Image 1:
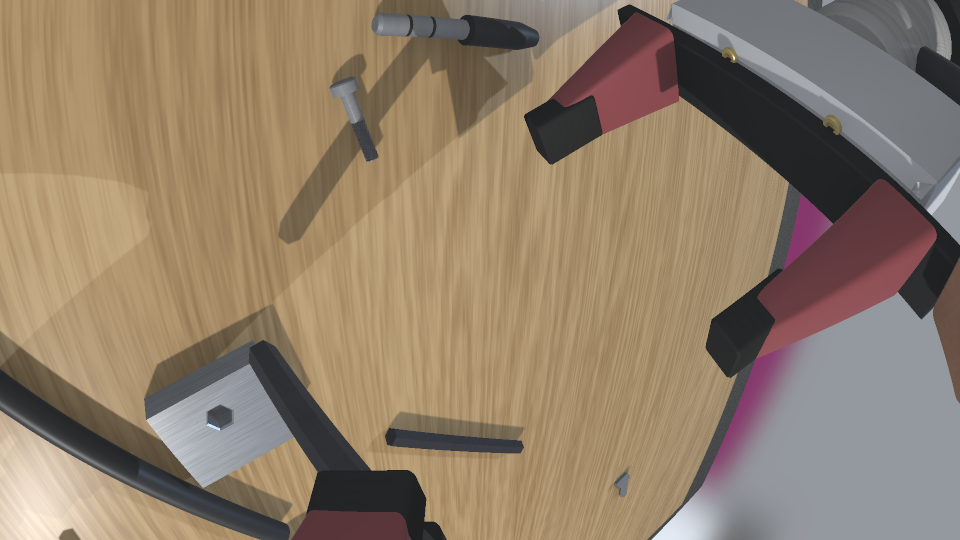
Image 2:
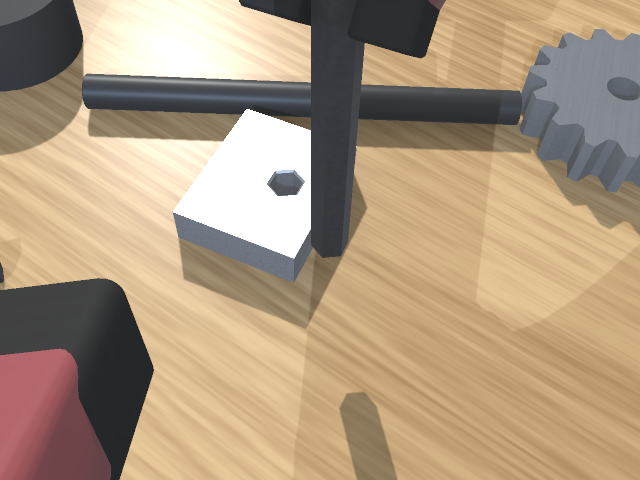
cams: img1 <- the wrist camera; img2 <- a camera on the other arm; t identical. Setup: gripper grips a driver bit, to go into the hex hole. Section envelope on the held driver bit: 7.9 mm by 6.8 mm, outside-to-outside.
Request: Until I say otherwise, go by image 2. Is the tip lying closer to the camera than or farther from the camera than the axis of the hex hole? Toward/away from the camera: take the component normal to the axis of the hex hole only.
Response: Closer

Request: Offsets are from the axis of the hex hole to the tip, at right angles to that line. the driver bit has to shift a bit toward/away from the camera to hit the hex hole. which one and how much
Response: away, 26.4 mm

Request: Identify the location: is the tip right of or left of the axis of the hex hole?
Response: Right

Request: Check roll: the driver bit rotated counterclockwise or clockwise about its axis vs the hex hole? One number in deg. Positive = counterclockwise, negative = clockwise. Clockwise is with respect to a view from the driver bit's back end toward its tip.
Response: 0

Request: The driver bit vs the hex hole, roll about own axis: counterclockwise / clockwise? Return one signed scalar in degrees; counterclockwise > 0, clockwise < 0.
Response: 0

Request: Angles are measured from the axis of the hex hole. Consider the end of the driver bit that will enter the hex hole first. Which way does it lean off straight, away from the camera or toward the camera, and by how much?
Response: Away from the camera, 3°

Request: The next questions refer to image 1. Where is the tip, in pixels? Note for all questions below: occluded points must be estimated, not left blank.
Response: [261, 353]

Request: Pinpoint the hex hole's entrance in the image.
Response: [220, 417]

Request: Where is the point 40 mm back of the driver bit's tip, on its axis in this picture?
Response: [329, 452]

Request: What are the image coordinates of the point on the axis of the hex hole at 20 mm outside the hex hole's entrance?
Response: [236, 463]

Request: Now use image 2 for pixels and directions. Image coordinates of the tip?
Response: [329, 244]

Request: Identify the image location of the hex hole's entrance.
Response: [285, 182]

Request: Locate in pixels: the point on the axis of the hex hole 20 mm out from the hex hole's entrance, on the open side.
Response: [285, 124]

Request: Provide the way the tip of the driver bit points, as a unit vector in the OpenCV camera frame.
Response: [-0.01, 0.54, 0.84]

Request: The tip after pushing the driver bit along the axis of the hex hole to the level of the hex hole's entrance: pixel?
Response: [327, 274]

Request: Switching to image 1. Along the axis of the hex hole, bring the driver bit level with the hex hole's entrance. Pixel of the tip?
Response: [251, 332]

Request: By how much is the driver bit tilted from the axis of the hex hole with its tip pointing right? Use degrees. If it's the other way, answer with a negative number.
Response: -3

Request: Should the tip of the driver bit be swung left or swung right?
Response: It should be swung right.
